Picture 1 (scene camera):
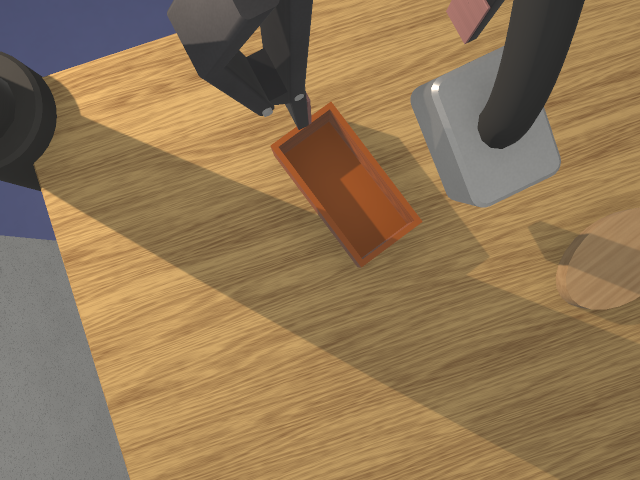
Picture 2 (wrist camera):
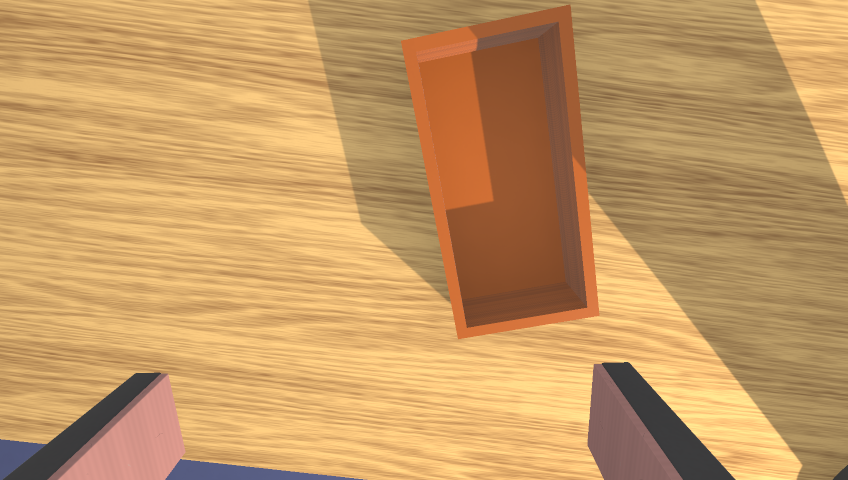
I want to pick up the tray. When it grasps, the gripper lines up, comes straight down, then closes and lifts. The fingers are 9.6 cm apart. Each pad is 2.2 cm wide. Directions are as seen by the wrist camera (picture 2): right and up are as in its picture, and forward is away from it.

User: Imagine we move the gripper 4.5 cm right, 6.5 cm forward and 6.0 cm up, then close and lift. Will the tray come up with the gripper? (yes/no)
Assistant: yes
